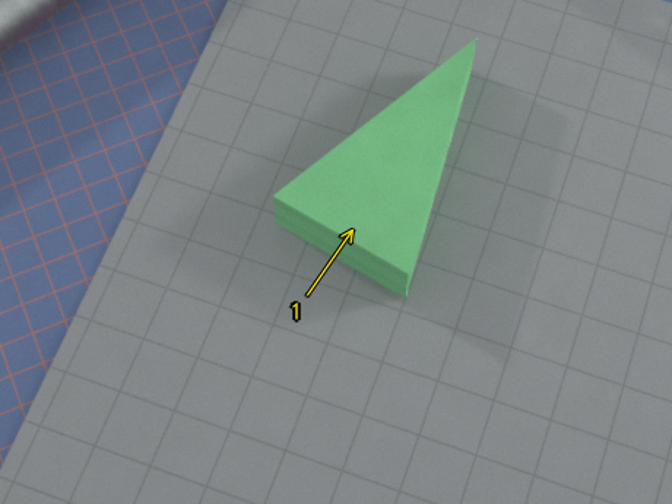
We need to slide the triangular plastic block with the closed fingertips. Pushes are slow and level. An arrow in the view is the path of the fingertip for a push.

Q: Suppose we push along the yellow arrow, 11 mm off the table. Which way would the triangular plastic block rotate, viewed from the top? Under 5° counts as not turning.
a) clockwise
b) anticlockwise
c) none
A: c
